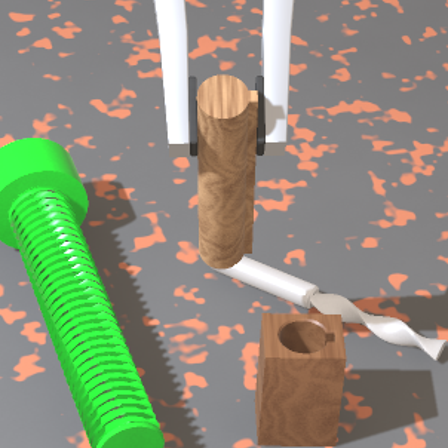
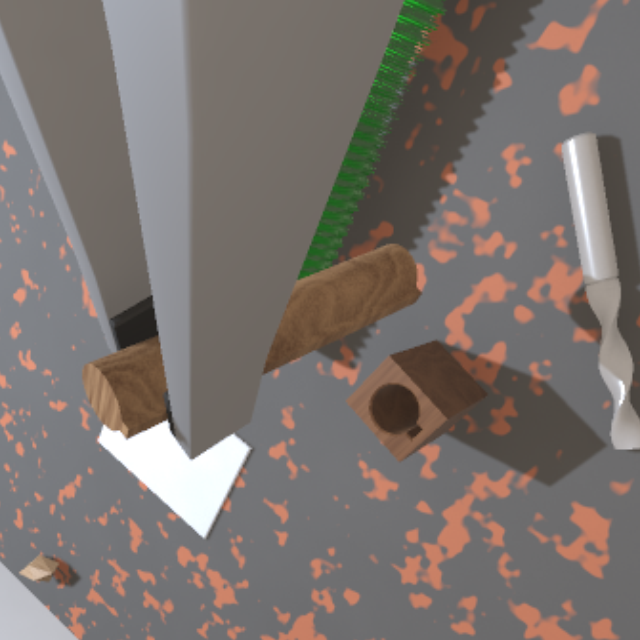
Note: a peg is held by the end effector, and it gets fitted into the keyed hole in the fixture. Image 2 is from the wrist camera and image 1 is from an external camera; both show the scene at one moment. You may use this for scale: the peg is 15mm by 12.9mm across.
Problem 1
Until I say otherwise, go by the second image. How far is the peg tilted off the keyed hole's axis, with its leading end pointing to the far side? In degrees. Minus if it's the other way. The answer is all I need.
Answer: -20.6
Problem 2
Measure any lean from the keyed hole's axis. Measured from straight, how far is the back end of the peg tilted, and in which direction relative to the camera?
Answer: 20.6°, away from the camera
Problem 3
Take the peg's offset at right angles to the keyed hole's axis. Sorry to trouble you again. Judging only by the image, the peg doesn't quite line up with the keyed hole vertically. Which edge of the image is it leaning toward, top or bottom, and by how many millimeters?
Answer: Top, 32.4 mm
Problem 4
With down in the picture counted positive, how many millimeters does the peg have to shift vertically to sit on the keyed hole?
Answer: 32.4 mm
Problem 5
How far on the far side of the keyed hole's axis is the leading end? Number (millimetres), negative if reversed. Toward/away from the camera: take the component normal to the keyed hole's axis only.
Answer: -13.2
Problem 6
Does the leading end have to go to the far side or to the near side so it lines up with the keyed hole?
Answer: Far side
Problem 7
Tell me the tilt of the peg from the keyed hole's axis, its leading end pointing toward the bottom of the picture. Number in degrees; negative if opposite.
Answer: -7.5
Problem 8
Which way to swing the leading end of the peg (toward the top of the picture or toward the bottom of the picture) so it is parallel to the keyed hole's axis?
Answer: Down
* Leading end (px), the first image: (221,248)
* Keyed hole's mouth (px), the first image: (303,335)
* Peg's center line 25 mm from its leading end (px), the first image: (222,205)
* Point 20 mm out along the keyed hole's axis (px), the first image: (309,280)
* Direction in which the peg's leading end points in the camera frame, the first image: [-0.03, 0.48, 0.88]
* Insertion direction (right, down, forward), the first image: [-0.06, 0.77, 0.64]
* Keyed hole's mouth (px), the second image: (394,409)
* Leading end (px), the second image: (395,271)
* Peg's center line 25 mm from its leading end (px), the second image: (319,304)
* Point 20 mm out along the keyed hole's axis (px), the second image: (360,426)
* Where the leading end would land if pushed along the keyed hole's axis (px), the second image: (408,270)
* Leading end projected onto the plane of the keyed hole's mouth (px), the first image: (220,269)
